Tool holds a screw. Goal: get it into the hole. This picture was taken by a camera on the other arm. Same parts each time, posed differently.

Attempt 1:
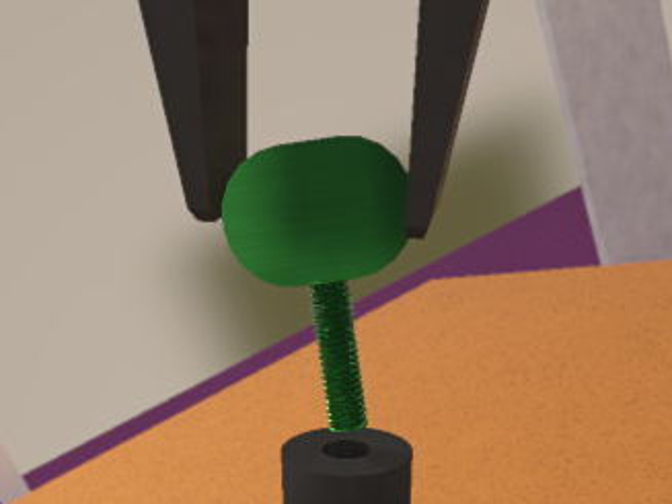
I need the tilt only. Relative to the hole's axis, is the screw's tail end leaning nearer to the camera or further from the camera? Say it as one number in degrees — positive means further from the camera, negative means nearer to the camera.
+4.9
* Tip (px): (348, 427)
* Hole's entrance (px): (346, 449)

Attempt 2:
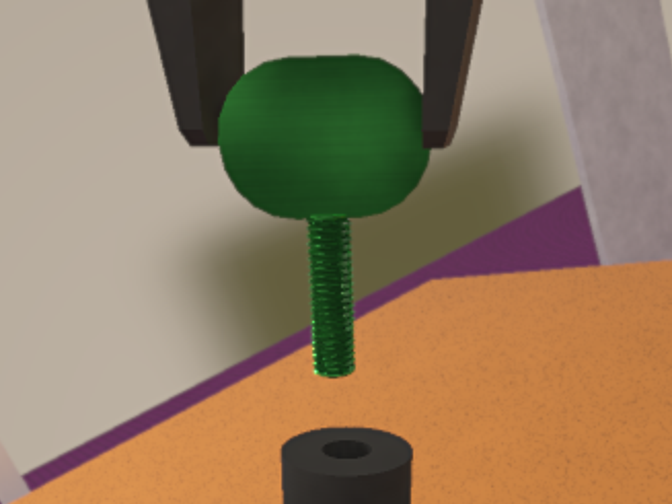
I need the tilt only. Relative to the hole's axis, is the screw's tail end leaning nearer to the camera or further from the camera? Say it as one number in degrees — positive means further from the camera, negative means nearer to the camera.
-5.2
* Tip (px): (334, 370)
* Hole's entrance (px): (346, 449)

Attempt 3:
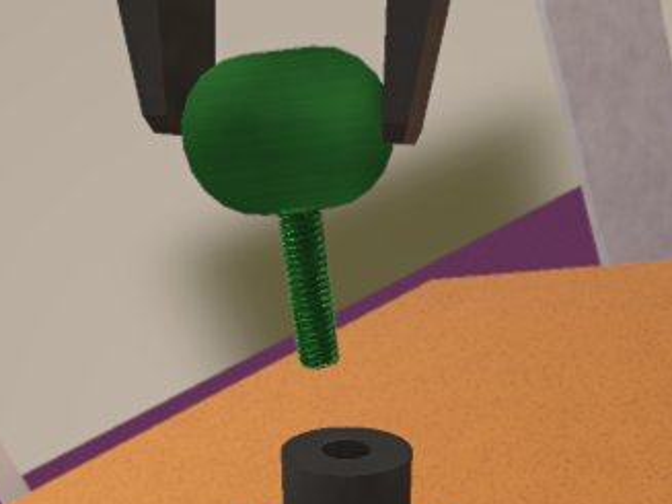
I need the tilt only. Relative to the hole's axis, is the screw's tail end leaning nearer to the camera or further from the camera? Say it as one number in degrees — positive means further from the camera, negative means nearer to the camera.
-7.1
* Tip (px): (319, 361)
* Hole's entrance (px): (346, 449)

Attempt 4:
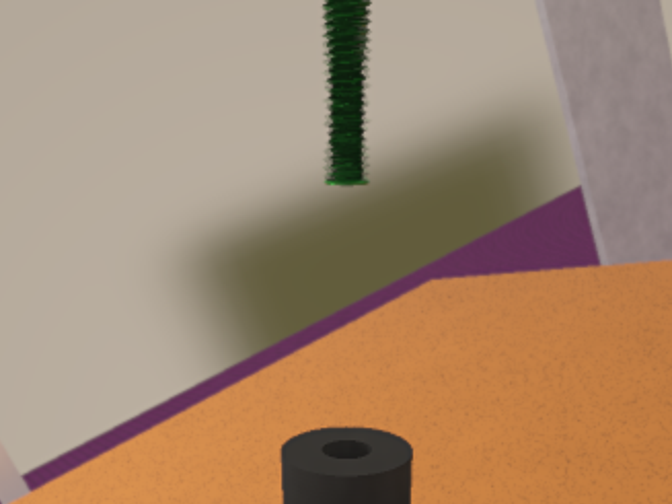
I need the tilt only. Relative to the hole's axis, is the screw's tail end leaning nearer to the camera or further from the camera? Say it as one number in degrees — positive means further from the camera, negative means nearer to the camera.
0.0
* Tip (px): (346, 184)
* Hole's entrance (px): (346, 449)

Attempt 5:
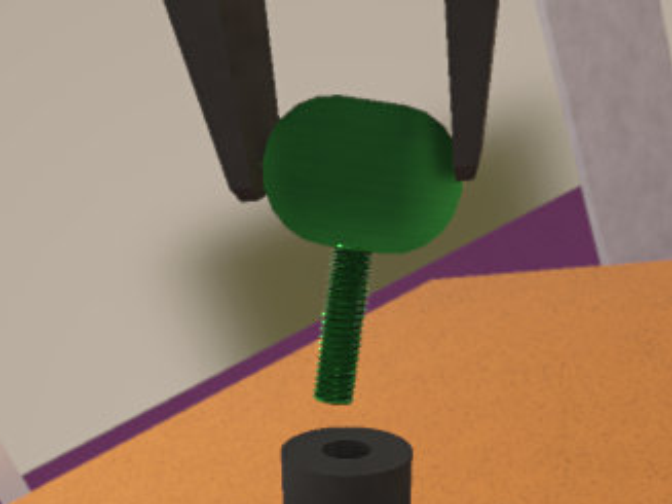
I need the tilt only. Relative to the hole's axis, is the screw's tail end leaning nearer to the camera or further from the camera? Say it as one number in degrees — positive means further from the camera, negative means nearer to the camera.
+3.4
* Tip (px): (332, 399)
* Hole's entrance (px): (346, 449)

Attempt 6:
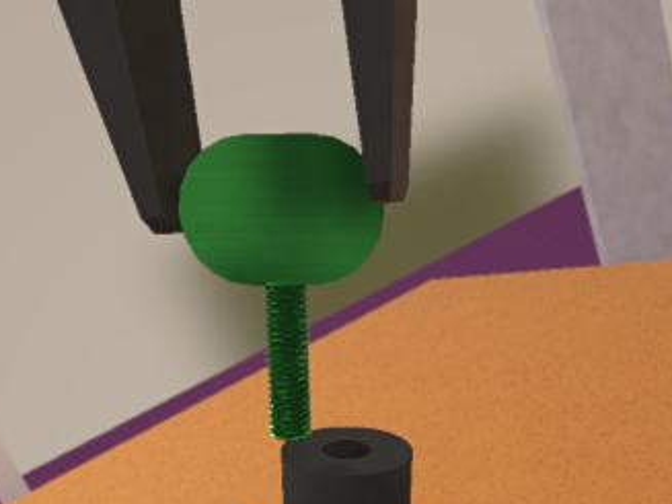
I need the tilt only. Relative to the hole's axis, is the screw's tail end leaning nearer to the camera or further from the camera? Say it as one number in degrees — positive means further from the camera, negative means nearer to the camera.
+1.9
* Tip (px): (290, 434)
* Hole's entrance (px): (346, 449)

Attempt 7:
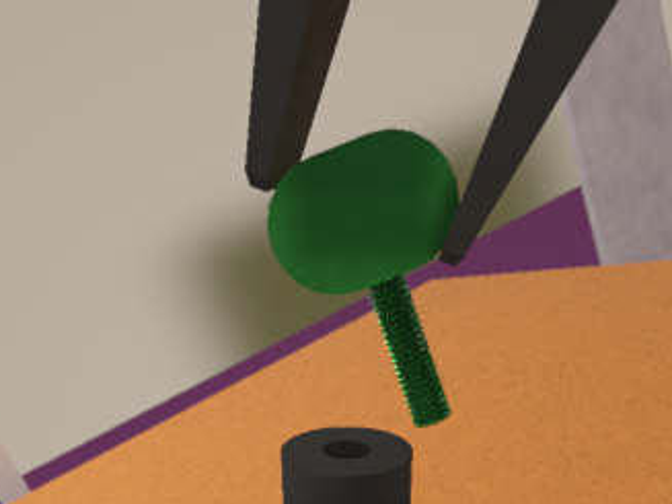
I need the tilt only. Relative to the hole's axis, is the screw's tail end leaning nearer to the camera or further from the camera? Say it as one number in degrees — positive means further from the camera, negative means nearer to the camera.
+4.3
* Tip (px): (432, 419)
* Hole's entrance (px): (346, 449)
